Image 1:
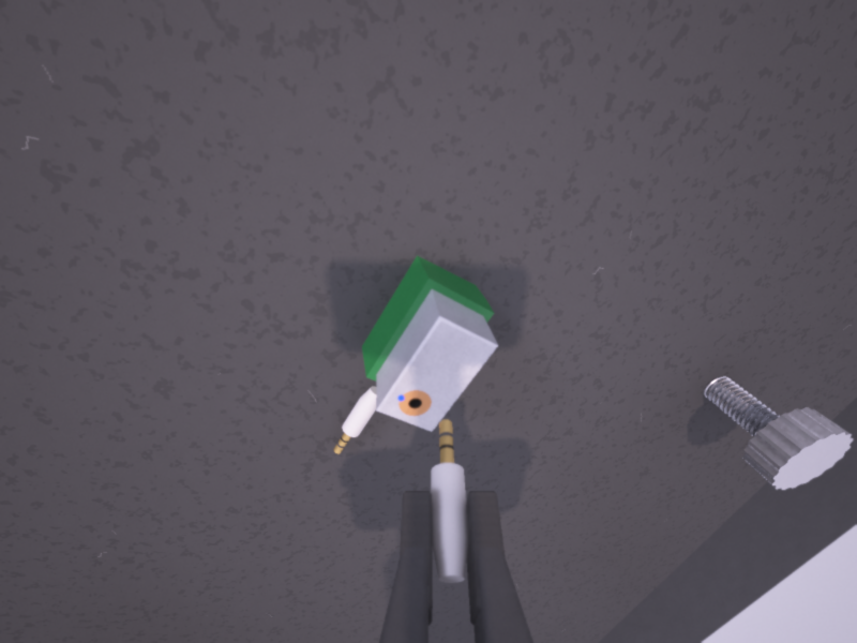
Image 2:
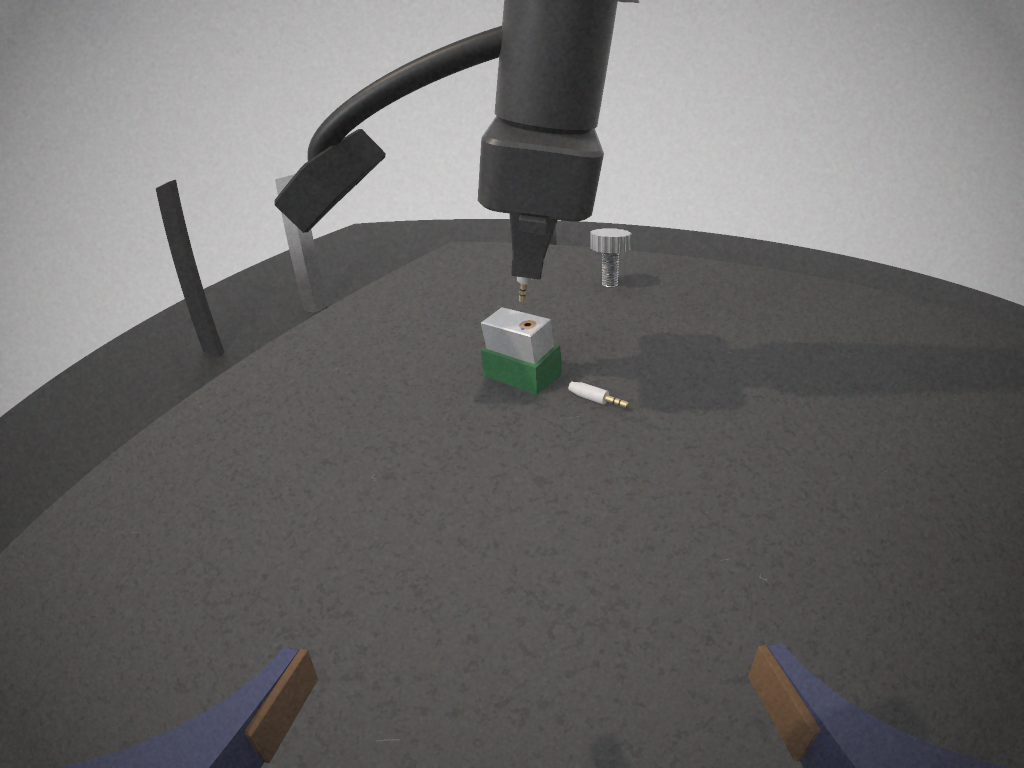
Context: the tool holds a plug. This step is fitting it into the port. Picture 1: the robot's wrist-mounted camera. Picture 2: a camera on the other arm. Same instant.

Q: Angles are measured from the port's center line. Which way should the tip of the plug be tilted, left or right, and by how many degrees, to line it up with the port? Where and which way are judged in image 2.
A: Right, 13 degrees

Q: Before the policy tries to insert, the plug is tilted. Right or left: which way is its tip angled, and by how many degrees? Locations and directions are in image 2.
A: Left, 13 degrees

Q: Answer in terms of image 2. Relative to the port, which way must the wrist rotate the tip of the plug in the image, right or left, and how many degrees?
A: Right, 13 degrees

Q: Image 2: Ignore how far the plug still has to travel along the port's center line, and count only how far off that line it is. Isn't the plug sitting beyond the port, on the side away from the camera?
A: Yes

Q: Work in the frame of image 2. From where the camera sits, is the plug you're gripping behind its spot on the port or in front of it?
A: Behind

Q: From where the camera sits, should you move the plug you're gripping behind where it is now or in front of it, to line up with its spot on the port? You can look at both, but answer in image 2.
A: In front

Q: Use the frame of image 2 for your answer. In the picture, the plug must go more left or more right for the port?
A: More right

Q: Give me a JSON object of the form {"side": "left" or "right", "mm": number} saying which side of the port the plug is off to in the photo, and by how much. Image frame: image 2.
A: {"side": "left", "mm": 1.3}

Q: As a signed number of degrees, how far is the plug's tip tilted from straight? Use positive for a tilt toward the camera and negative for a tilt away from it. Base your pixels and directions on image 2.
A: -9°

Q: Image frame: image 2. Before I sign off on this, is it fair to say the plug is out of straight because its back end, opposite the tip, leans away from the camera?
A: No

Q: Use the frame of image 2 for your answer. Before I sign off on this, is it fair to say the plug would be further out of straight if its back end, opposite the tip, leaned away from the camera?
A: No
